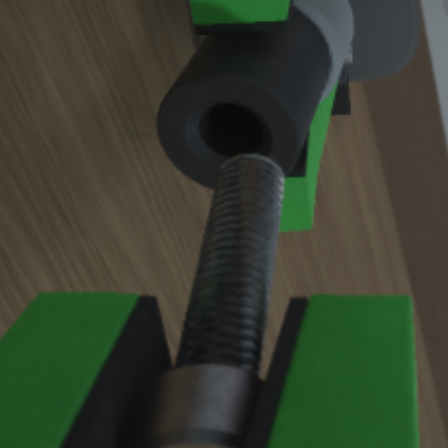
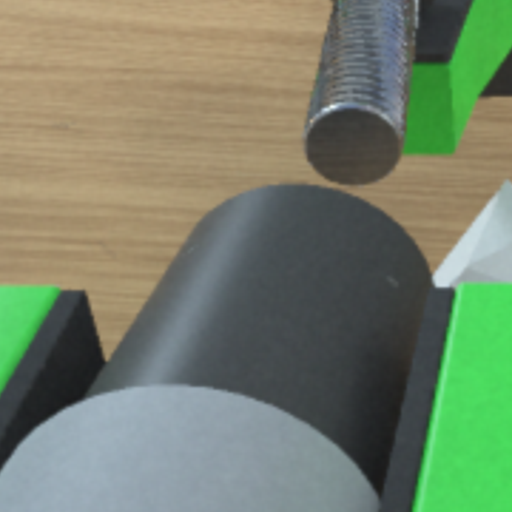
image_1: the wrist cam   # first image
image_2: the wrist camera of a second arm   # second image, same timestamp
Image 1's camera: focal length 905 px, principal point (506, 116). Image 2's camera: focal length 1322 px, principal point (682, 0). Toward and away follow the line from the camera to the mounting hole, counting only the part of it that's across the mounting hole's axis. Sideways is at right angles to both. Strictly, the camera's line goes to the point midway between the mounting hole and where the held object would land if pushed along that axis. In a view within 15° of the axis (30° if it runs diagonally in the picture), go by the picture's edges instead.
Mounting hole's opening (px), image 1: (228, 136)
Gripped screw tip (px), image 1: (251, 177)
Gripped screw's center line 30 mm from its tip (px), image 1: (214, 387)
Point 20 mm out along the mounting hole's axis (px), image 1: (180, 229)
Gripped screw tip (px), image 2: (353, 147)
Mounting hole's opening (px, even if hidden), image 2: (307, 295)
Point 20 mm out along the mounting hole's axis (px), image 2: (365, 165)
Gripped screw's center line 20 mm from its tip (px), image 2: (372, 27)
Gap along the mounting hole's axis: 11.5 mm
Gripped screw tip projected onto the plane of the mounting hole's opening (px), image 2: (317, 222)
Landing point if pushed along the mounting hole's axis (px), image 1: (273, 128)
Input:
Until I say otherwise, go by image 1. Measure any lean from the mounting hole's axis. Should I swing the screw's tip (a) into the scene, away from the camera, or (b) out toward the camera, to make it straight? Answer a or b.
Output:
a
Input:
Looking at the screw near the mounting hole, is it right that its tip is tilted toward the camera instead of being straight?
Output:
Yes
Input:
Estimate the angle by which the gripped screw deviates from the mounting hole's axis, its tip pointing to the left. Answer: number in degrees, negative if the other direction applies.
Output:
+9
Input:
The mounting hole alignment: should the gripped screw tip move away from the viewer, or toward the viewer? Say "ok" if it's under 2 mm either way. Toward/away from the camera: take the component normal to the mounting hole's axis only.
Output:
Away
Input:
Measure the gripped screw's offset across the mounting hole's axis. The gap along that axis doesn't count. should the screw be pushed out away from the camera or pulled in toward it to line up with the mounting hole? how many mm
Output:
pushed out away from the camera, 4.0 mm
